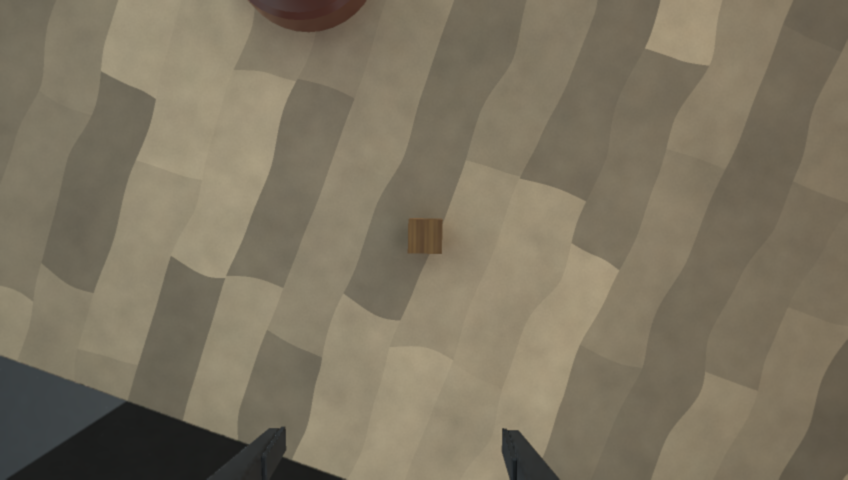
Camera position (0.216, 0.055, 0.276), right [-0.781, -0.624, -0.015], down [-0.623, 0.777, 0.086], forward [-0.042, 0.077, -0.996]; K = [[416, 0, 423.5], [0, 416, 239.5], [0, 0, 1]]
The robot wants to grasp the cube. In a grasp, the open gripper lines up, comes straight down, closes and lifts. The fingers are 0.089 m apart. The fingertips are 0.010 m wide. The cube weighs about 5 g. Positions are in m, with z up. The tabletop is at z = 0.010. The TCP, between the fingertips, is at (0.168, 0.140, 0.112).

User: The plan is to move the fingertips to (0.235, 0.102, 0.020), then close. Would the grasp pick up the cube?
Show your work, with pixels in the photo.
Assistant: Open fingertips: (288, 244) and (431, 244)
Their height above the table: 0.010 m
Way in: a finger hits the cube at (434, 238).
Answer: No
